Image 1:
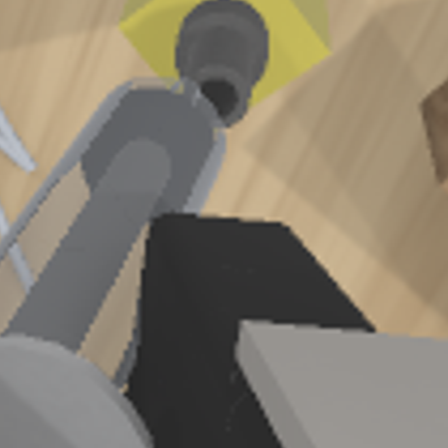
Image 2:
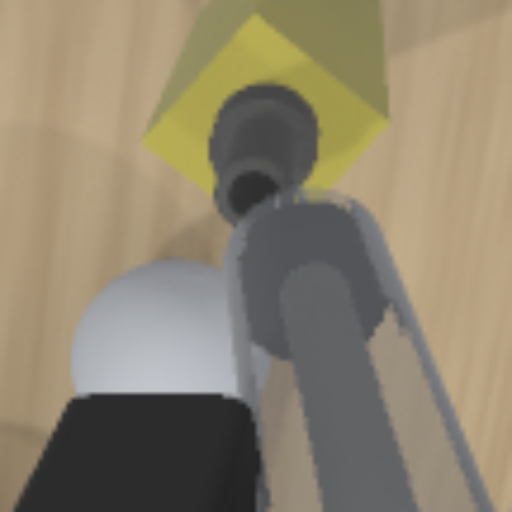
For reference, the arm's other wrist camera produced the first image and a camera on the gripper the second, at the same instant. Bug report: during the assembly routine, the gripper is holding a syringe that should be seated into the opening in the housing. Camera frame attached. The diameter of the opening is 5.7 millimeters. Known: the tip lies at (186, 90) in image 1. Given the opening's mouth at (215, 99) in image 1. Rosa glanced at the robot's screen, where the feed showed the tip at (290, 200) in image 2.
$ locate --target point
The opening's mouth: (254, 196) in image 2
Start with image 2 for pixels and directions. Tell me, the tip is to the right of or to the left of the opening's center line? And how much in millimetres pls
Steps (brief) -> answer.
Tip at (290, 200), opening at (254, 196)
Gap along the axis ≈ 0.4 mm
Pushed straight in, it lands at (290, 199)
Its miss has a component of 35.8 px right
Scale that way ≈ 9.34 px/mm
Offset = 35.8 / 9.34 = 3.8 mm
Answer: 3.8 mm right

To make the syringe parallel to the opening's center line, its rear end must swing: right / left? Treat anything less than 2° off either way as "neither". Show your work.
Tip at (290, 200)
50 mm back along its center line: (345, 414)
If it were straight, that would be at (263, 417)
The difference has a component of 80.9 px right
At about 12.94 px/mm, that's 80.9 / 12.94 = 6.3 mm
Its rear end leans asin(6.3 / 50) = 7° that way, so its tip points left
Answer: left
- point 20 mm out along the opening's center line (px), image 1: (207, 161)
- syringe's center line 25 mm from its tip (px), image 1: (145, 162)
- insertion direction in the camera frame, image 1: [0.20, -0.48, 0.85]
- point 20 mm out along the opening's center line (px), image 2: (241, 265)
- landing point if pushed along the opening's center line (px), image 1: (186, 89)
